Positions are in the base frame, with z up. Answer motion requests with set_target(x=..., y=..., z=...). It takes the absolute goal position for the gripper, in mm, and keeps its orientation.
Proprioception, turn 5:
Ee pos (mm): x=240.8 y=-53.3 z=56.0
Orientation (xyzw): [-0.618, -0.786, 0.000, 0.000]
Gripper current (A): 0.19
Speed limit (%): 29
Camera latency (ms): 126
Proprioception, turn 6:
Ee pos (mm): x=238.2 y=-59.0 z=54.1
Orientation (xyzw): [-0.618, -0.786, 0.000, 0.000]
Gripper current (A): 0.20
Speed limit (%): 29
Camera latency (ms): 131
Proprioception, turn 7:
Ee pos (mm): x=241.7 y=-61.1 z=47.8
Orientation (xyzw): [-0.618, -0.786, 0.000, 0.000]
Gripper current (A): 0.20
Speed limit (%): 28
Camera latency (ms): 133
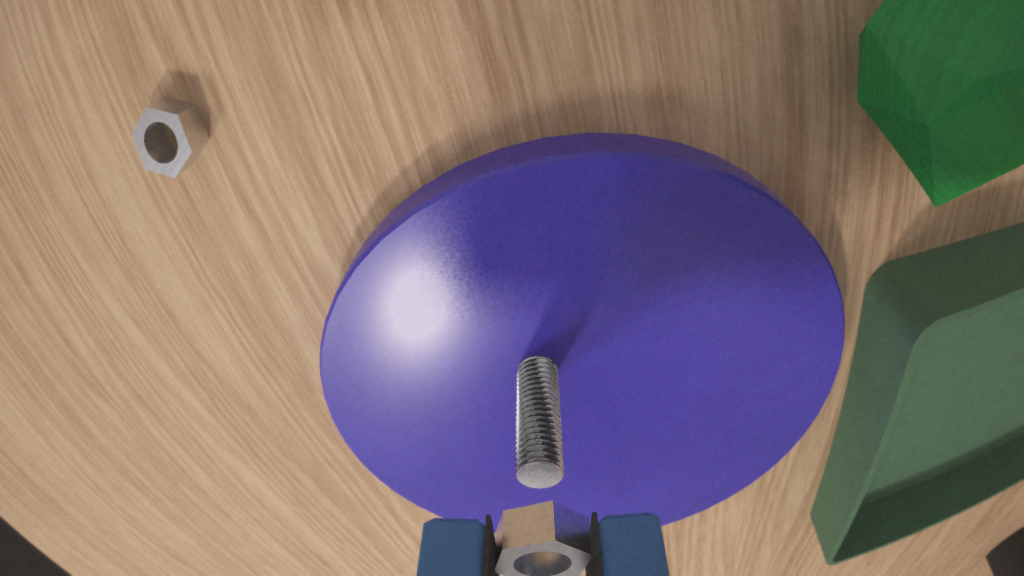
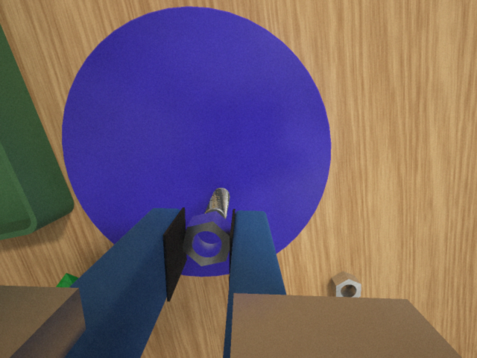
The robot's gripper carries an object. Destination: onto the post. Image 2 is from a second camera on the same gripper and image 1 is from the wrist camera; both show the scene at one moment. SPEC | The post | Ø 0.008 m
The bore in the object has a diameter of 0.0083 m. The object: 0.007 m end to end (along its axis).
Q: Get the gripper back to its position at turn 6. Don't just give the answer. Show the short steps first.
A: Now at x=241.7 y=-61.1 z=47.8
Move by x=-3.5 y=2.1 z=6.3
x: 241.7 - 3.5 = 238.2
y: -61.1 + 2.1 = -59.0
z: 47.8 + 6.3 = 54.1
So: set_target(x=238.2, y=-59.0, z=54.1)
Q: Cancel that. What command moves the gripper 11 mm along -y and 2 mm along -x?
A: set_target(x=239.7, y=-72.1, z=47.8)
